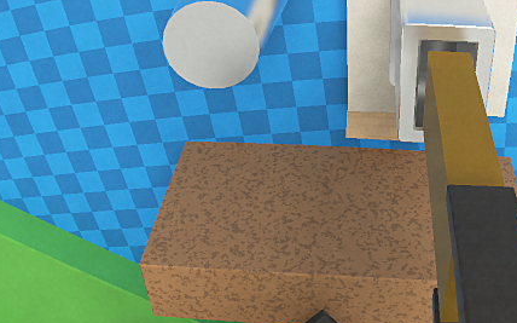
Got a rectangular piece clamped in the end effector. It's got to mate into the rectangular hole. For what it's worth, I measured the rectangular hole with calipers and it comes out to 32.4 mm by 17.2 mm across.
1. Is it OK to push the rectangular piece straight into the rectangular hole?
Yes. It's lined up and straight, so push it straight in.

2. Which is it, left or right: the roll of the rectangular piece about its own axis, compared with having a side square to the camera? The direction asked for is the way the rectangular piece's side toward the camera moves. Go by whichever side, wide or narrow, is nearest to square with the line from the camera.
right

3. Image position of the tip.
(445, 90)

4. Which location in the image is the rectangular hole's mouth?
(444, 87)

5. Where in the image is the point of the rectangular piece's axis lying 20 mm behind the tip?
(451, 124)

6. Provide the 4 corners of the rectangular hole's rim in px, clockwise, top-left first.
(421, 41), (476, 44), (466, 130), (415, 128)

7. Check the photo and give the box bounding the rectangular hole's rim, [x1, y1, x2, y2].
[415, 41, 476, 130]

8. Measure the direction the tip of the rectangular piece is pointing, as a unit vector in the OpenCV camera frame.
[0.07, -0.71, 0.71]

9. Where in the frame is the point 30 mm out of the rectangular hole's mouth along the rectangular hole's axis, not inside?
(453, 140)

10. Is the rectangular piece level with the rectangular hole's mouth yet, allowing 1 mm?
yes

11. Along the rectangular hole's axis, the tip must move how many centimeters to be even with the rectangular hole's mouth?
0.0 cm

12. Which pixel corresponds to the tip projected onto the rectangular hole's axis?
(444, 87)
